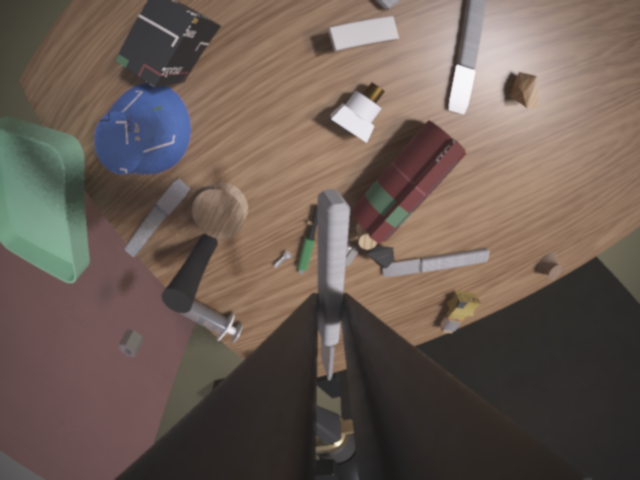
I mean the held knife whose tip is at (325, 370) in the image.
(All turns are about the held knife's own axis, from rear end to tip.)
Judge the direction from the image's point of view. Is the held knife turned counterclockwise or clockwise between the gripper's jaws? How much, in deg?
counterclockwise, 16.3°
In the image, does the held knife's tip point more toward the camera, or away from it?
away
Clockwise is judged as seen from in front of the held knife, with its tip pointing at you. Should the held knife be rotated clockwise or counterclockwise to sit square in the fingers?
counterclockwise
